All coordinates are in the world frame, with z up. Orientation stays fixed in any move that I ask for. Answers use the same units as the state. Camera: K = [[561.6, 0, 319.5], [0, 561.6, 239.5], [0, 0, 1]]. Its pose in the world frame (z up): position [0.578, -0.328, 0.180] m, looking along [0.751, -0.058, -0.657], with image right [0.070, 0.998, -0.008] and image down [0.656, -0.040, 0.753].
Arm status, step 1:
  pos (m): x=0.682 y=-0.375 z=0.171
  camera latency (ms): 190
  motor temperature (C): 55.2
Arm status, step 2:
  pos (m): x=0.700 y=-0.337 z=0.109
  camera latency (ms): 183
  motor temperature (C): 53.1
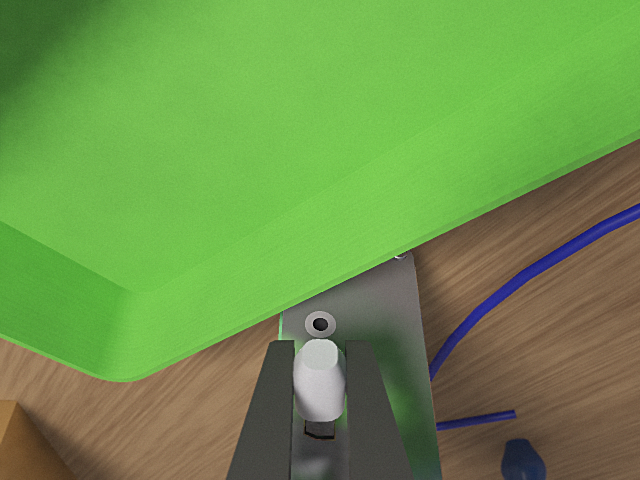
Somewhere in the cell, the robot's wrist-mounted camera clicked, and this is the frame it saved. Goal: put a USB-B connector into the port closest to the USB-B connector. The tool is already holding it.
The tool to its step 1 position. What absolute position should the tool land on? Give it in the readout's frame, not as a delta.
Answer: x=0.682 y=-0.375 z=0.171

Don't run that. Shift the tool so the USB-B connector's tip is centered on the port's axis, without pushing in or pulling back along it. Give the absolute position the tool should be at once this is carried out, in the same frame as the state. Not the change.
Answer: x=0.700 y=-0.337 z=0.109

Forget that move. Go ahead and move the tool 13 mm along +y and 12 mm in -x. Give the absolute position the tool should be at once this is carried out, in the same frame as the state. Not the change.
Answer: x=0.688 y=-0.324 z=0.109
